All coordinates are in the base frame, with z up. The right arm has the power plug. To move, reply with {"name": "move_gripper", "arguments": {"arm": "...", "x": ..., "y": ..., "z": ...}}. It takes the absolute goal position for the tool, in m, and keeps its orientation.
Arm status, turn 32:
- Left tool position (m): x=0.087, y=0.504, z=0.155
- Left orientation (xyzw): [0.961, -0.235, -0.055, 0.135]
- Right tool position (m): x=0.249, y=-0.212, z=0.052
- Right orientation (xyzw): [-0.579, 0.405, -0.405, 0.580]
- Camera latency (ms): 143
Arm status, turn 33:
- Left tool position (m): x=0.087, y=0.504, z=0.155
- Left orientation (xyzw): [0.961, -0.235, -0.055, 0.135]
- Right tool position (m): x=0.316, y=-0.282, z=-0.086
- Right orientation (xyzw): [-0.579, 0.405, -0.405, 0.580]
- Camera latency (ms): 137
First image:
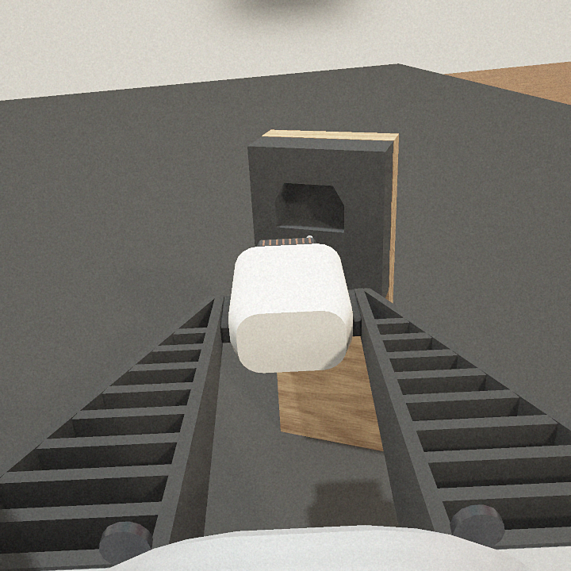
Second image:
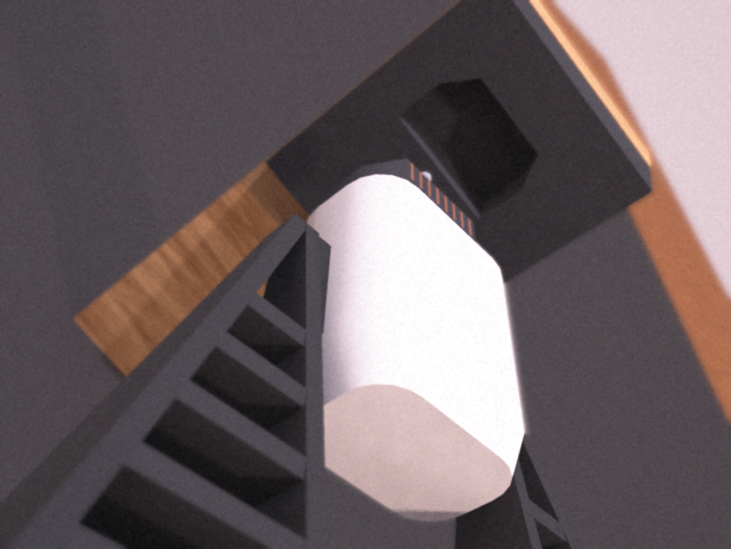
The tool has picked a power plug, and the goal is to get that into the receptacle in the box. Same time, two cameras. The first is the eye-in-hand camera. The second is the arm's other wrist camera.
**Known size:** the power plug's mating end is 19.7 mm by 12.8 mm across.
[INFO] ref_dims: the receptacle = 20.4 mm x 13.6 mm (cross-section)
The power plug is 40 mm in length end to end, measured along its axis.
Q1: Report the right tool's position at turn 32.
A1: x=0.249, y=-0.212, z=0.052
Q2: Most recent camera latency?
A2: 137 ms
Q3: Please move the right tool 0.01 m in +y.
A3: {"name": "move_gripper", "arguments": {"arm": "right", "x": 0.316, "y": -0.272, "z": -0.086}}
